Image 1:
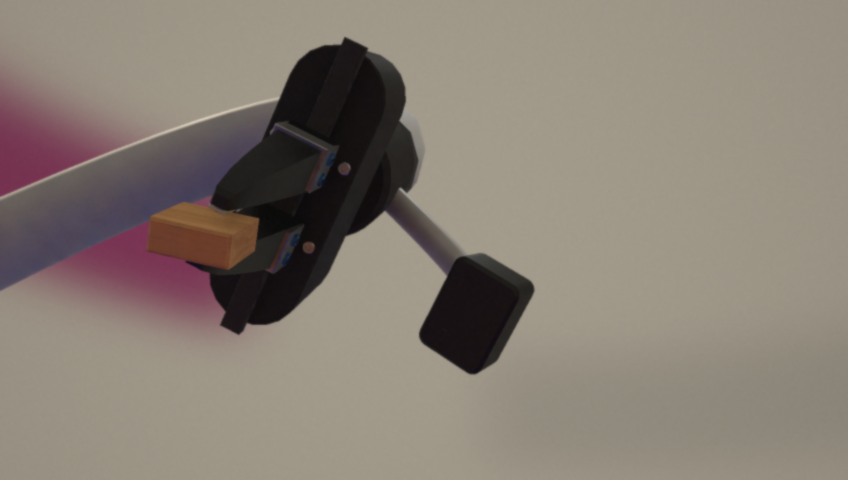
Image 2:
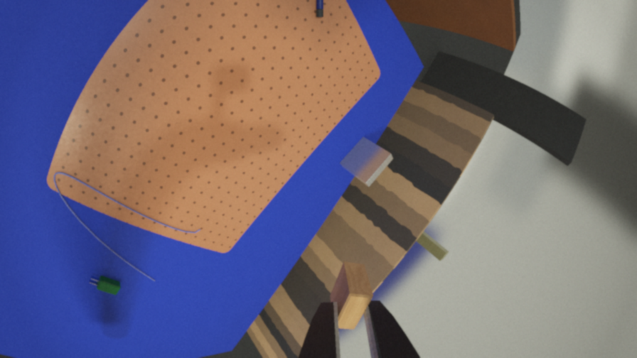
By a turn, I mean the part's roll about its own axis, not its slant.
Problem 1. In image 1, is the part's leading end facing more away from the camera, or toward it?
Toward
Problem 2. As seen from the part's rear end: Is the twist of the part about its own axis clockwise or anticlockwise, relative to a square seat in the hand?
Clockwise
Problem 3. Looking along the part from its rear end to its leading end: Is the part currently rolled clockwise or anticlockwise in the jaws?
Clockwise
